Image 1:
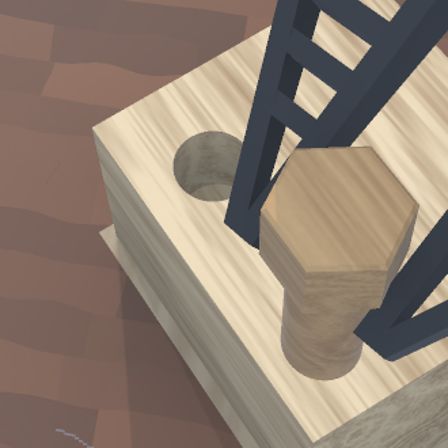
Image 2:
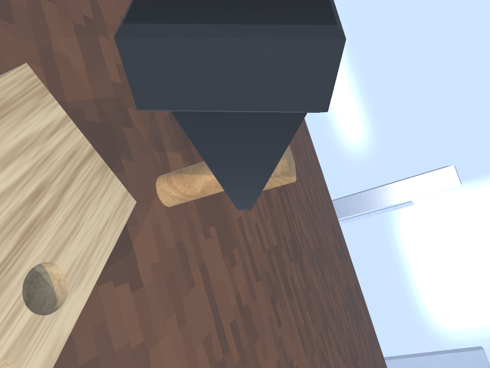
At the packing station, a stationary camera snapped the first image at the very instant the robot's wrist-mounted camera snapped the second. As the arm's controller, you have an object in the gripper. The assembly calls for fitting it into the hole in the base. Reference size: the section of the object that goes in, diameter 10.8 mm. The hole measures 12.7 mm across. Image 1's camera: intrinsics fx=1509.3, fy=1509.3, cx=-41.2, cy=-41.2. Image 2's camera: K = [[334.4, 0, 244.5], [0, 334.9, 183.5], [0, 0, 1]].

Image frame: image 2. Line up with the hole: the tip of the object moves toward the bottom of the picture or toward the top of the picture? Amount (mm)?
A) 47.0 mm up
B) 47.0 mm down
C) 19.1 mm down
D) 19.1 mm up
C
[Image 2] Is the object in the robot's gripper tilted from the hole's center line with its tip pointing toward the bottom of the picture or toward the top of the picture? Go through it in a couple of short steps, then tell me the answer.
Tip at (165, 191)
30 mm back along its center line: (249, 165)
If it were straight, that would be at (249, 168)
The difference has a component of 3.9 px toward the top of the picture
At about 3.27 px/mm, that's 3.9 / 3.27 = 1.2 mm
Its back end leans asin(1.2 / 30) = 2° that way, so its tip points toward the bottom of the picture
Final answer: Down
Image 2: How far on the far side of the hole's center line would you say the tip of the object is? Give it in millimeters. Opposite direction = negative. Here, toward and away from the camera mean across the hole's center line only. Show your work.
Image 2: tip at (165, 191), hole at (46, 288)
Image 1: tip at (321, 341), hole at (212, 165)
Let g be the gap along the axis, d the offset away from image 2's camera, and s the offset downward in image 2
s ≈ -19.1 mm
In image 2 it looks 35.2 mm out along the axis: 0.64 g + 0.76 d + 0.12 s = 35.2
In image 1 it looks -24.5 mm out along the axis: 0.47 g - 0.87 d + 0.17 s = -24.5
Solving: g = 18.0 mm, d = 34.2 mm
Final answer: 34.2
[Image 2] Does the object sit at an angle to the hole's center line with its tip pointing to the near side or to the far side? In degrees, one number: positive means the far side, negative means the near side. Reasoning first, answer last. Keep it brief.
Tip at (165, 191)
30 mm back along its center line: (249, 165)
If it were straight, that would be at (249, 168)
The difference has a component of 0.5 px to the far side
At about 0.99 px/mm, that's 0.5 / 0.99 = 0.5 mm
Its back end leans asin(0.5 / 30) = 1° that way, so its tip points to the near side
Final answer: -1
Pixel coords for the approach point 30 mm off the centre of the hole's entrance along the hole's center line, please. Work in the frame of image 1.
(203, 67)
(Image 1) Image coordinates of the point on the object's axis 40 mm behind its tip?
(338, 215)
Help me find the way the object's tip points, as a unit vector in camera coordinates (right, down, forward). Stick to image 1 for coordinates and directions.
[0.15, 0.56, 0.81]
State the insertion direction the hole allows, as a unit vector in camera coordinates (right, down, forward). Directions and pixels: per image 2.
[-0.92, 0.23, 0.31]
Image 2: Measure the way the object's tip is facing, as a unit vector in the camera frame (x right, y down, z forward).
[-0.92, 0.27, 0.29]
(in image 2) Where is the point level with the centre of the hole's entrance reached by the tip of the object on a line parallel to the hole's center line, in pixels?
(122, 202)
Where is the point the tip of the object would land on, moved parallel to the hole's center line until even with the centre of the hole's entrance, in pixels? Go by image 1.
(319, 388)
